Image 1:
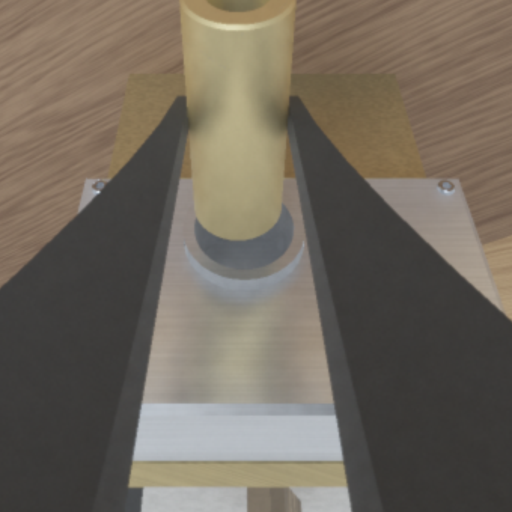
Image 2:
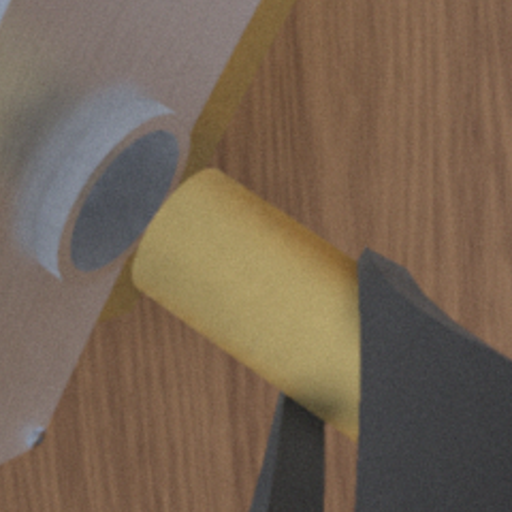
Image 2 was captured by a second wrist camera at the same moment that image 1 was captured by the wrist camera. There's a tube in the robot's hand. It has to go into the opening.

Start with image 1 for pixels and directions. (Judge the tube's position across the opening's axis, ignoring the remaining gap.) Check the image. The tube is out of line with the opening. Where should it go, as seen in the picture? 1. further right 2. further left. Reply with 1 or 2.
1
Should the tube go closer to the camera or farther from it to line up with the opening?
Farther
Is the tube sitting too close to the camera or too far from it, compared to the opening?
Too close
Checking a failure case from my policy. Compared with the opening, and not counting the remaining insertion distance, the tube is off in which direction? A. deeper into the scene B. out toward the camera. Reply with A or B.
B
